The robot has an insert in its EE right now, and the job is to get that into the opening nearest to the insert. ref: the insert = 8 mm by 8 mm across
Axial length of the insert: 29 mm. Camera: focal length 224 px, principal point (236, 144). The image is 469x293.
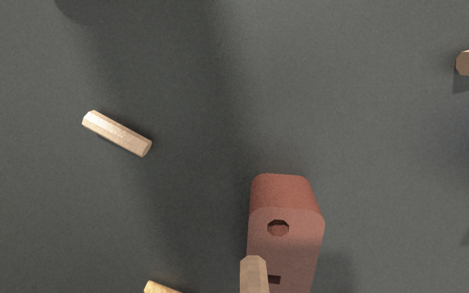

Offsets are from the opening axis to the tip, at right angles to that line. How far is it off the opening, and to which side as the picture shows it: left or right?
9.2 mm to the left

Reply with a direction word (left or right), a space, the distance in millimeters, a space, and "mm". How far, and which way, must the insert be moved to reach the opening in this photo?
right 9.2 mm

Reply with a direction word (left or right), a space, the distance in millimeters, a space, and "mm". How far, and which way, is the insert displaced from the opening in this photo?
left 9.2 mm

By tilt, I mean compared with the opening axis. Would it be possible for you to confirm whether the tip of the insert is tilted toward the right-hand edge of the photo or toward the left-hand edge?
It is tilted toward the left-hand edge.

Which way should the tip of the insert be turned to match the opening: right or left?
Right

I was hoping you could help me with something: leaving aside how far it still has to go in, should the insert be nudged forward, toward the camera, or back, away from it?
back

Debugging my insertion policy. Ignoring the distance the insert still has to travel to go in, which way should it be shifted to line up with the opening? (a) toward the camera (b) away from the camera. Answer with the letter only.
b

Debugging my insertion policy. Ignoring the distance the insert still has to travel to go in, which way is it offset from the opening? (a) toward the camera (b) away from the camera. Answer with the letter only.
a
